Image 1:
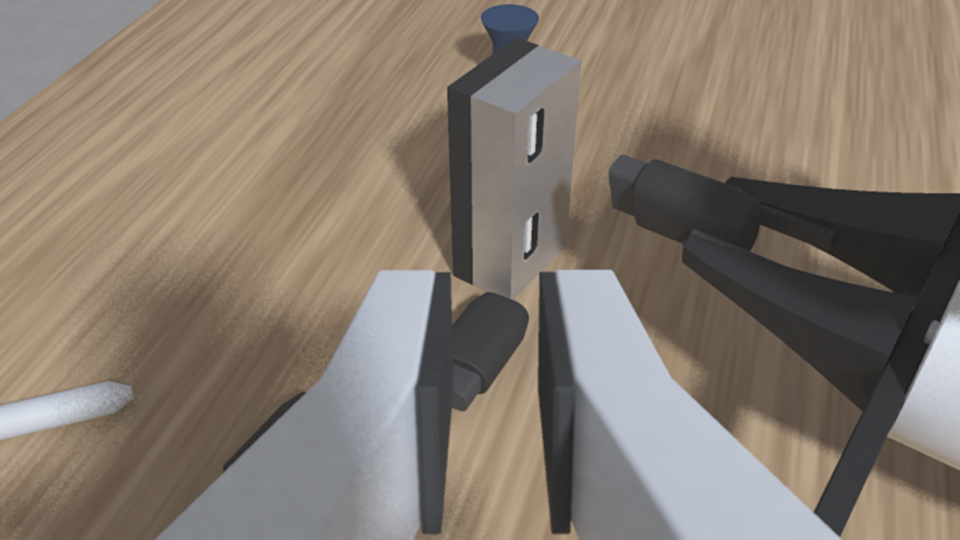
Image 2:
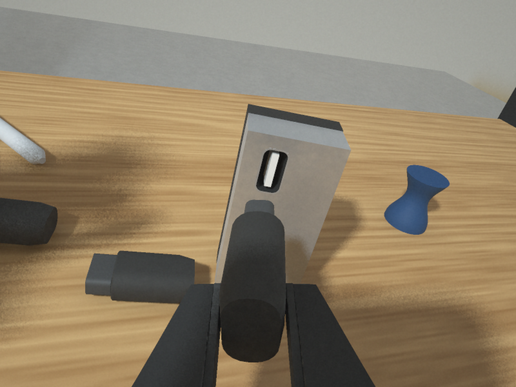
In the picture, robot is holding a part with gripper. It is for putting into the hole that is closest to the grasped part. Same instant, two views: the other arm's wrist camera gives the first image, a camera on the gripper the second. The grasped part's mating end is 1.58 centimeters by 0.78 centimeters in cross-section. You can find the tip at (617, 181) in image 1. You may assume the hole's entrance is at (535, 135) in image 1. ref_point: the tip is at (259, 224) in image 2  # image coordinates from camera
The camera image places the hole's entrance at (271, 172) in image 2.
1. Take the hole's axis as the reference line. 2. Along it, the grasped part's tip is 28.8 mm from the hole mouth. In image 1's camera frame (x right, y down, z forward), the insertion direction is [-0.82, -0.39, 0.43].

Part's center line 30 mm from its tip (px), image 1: (719, 220)
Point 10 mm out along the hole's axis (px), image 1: (566, 147)
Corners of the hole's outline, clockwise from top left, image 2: (265, 148), (289, 153), (277, 193), (254, 189)
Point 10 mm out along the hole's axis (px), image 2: (272, 187)
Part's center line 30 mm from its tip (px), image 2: (253, 302)
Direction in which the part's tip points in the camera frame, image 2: [0.06, -0.47, 0.88]
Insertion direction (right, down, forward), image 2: [0.00, -0.55, 0.84]
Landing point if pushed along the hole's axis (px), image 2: (258, 172)
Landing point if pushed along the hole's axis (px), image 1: (527, 145)
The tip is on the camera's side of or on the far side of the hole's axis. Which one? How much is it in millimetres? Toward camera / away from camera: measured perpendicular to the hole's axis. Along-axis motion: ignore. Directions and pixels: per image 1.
Camera's side, 2.8 mm
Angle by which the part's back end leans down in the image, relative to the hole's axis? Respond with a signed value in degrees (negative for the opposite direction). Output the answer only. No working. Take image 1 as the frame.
-1
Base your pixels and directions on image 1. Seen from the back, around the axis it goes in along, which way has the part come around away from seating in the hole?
Counterclockwise
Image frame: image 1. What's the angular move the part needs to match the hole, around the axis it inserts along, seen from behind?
12 degrees clockwise
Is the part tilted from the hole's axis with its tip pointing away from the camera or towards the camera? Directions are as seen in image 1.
Away
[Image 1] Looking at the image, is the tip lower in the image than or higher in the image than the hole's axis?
Lower
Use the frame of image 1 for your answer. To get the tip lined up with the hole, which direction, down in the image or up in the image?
Up
